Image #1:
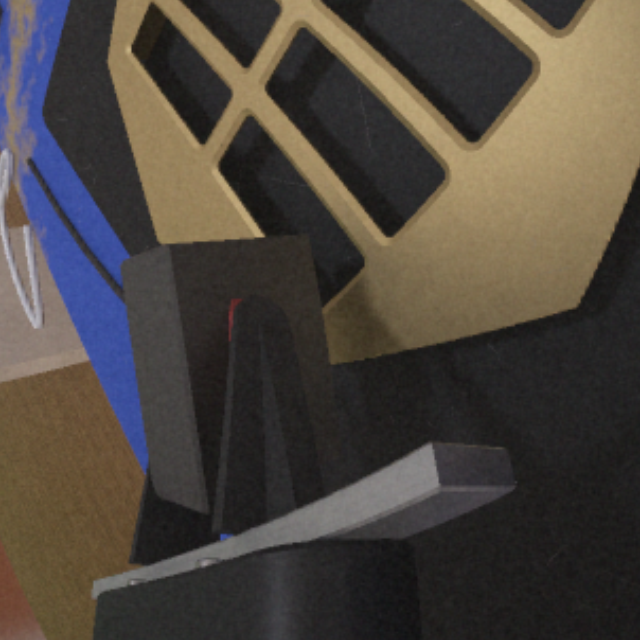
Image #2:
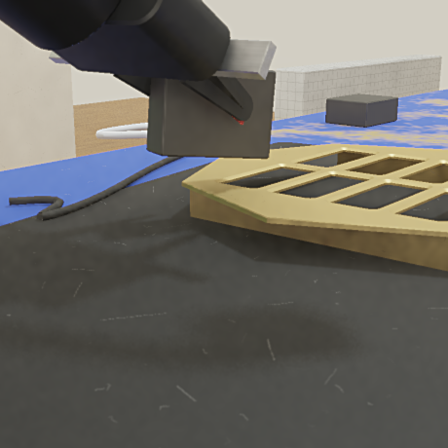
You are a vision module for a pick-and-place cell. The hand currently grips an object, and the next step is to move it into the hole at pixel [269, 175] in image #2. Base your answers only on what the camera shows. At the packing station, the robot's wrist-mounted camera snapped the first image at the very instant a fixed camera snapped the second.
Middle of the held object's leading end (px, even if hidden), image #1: (299, 349)
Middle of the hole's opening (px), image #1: (280, 209)
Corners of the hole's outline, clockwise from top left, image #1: (246, 111), (365, 263), (314, 314), (212, 166)
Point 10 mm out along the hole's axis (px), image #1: (257, 213)
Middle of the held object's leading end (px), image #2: (208, 155)
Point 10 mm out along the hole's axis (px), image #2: (269, 156)
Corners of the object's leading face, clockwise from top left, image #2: (147, 151), (249, 154), (267, 159), (162, 156)
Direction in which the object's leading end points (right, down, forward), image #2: [-0.08, 0.97, 0.23]
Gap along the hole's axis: 15 mm
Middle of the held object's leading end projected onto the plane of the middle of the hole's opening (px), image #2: (208, 184)
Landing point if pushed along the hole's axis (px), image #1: (332, 334)
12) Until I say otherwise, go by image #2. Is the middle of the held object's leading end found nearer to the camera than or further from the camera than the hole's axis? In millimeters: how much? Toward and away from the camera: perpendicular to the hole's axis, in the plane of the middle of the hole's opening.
24 mm nearer
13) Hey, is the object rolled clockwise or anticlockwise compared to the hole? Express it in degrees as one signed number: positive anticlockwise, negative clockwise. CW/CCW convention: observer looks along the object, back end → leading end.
-26.9
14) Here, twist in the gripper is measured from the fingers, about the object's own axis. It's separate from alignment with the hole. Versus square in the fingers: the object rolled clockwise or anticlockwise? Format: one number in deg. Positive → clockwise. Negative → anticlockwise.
26.9
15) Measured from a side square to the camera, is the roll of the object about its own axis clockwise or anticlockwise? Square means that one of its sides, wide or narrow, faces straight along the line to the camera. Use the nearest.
Anticlockwise
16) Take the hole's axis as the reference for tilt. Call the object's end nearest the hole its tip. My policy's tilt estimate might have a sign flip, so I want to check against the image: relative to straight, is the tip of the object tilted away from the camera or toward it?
The tip is tilted toward the camera.
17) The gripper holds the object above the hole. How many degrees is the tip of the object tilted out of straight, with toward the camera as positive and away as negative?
+4.7°
